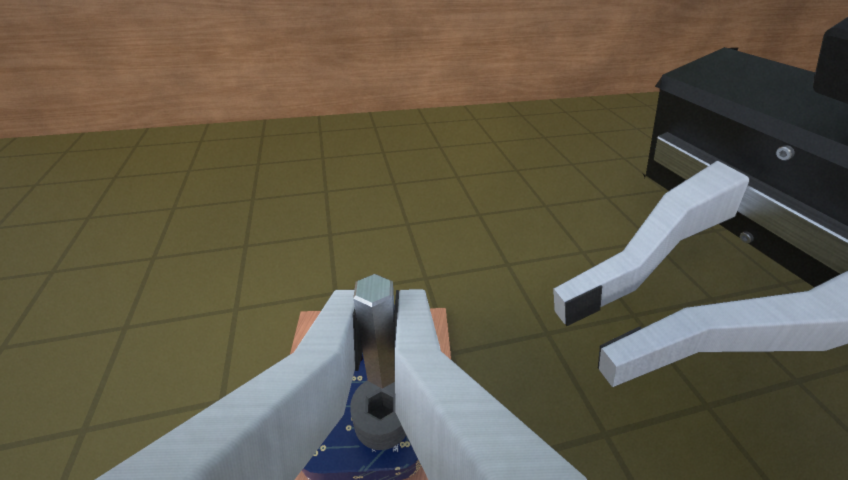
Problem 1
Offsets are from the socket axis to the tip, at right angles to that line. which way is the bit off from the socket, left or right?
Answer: right
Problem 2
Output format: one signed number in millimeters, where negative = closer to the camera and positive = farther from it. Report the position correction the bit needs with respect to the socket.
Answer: 5
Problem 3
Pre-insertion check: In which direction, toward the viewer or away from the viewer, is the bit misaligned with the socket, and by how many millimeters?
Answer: Toward the viewer, 5 mm
